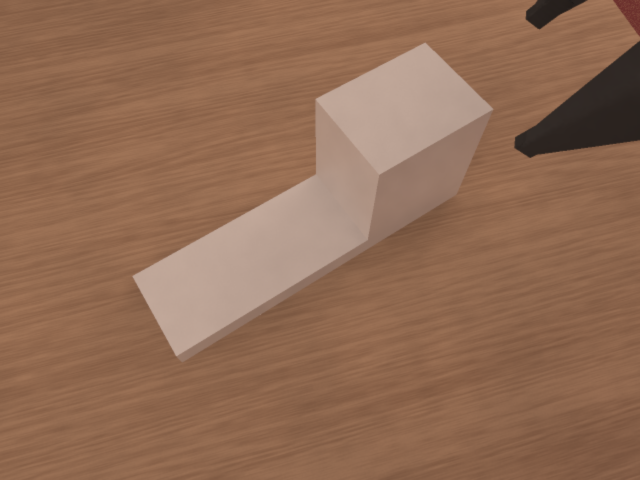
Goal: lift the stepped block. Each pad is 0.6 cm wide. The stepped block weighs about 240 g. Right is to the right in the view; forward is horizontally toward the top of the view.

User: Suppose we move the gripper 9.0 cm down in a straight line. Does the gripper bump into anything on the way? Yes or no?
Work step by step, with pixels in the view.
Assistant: Path of the gripper's tip: (527, 79) to (472, 194)
Height above the table: 8.6 cm to -0.4 cm
After 8.4 cm, a finger hits the table at (486, 139).
Answer: Yes
